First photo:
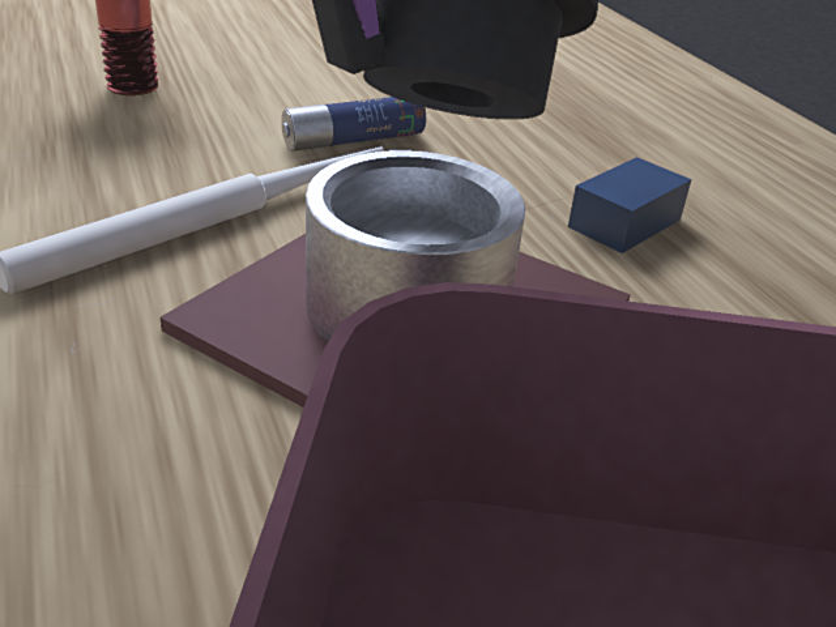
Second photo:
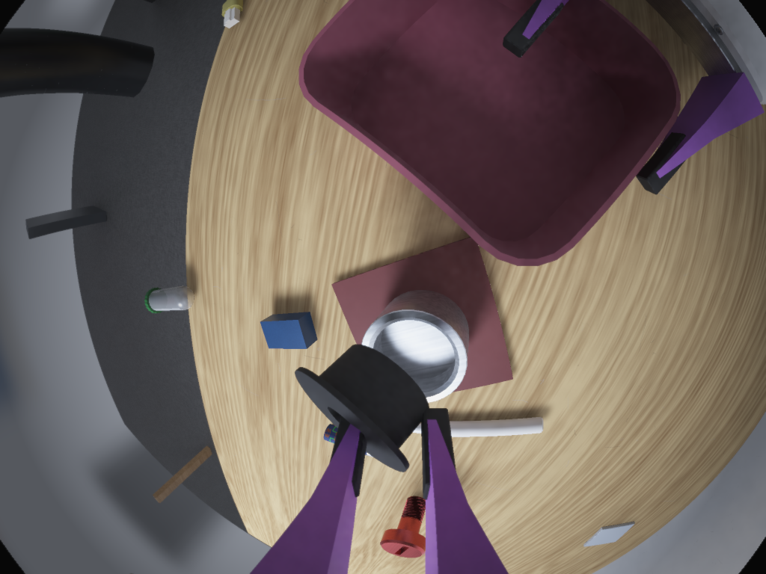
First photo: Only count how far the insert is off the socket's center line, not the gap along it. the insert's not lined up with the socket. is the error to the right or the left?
to the right
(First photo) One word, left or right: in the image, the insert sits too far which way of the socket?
right
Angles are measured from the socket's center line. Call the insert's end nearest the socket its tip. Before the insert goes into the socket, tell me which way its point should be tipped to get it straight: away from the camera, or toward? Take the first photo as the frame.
Away
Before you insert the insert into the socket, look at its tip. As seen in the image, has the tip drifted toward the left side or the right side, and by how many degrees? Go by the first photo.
The left side, 6 degrees
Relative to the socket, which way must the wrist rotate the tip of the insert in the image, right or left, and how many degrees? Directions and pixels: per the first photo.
Right, 6 degrees
